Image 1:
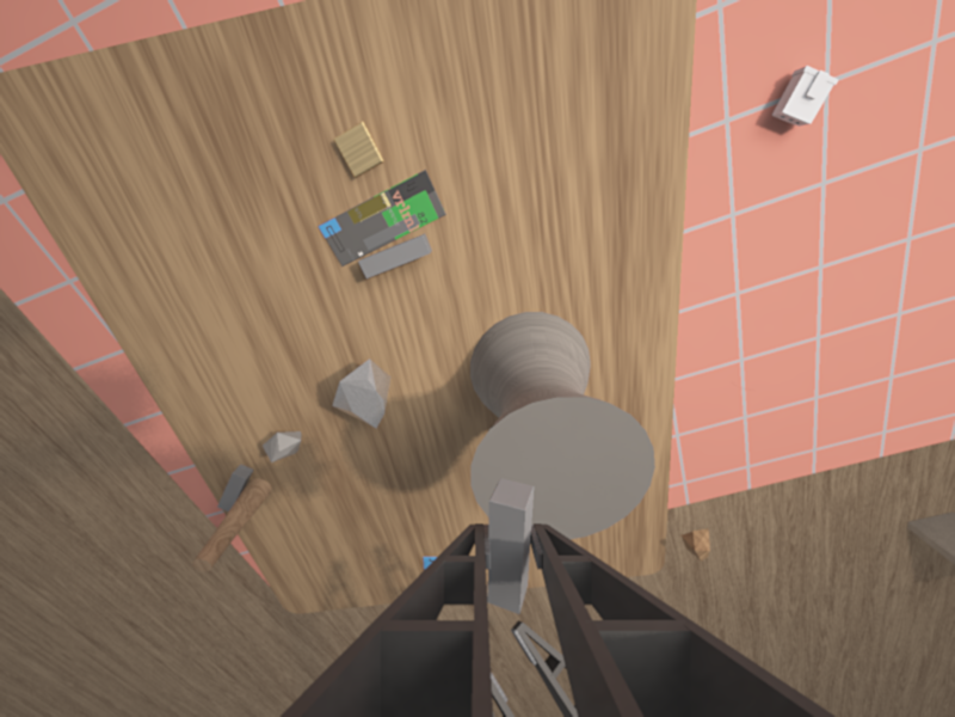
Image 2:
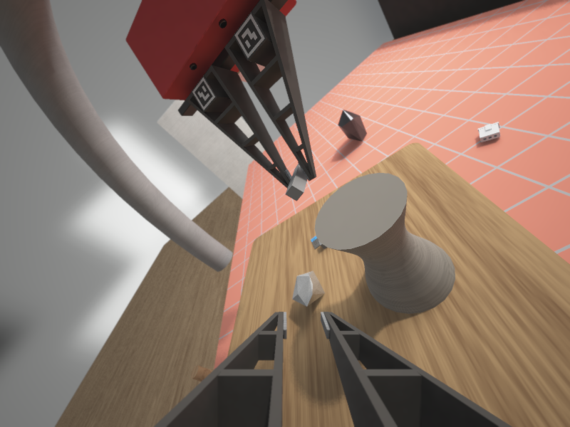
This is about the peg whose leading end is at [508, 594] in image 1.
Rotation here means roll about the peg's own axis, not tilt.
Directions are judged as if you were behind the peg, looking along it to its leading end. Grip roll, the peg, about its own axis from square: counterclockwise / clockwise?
clockwise
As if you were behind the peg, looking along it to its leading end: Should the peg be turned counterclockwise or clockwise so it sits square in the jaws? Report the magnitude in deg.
counterclockwise, 21°
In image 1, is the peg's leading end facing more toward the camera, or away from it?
away
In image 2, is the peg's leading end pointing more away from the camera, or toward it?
toward
